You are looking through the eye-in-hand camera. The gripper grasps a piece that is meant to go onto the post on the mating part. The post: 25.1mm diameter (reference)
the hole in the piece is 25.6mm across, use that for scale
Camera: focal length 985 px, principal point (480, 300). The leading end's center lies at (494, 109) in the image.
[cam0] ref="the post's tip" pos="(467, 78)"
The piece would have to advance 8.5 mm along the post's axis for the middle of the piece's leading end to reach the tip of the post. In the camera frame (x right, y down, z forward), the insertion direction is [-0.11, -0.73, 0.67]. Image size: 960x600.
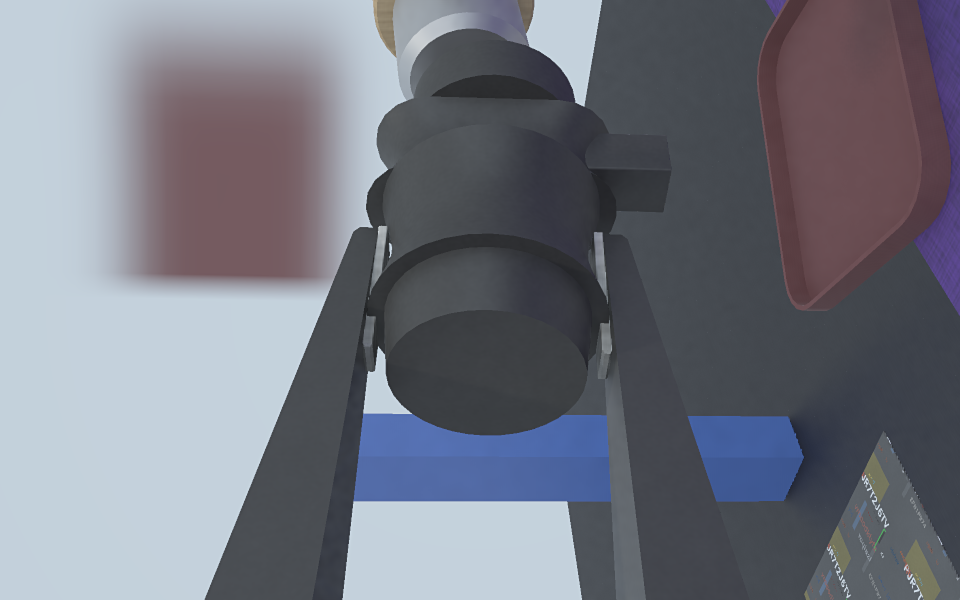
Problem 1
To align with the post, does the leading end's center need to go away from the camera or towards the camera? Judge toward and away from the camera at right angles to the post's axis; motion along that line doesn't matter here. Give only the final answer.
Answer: towards
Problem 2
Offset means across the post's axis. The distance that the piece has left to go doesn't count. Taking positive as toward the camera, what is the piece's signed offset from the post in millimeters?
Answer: -1.7 mm
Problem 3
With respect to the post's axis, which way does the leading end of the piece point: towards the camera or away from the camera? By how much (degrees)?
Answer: 1° away
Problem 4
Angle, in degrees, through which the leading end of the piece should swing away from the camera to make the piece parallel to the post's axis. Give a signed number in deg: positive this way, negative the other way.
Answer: -1
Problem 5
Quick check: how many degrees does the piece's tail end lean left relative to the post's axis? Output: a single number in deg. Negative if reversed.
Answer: 8
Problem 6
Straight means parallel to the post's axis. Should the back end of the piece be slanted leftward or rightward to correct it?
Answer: It should be slanted rightward.
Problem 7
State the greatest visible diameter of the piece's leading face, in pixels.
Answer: 162
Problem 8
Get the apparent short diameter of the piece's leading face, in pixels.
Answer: 133
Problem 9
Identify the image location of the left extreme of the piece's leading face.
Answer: (414, 119)
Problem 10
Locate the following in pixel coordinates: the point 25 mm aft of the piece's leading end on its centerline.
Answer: (491, 202)
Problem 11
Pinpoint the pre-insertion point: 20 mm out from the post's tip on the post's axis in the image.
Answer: (479, 147)
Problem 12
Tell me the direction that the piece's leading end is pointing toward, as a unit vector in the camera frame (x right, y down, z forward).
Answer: [0.03, -0.73, 0.68]
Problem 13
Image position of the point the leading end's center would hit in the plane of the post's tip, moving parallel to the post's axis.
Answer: (488, 82)
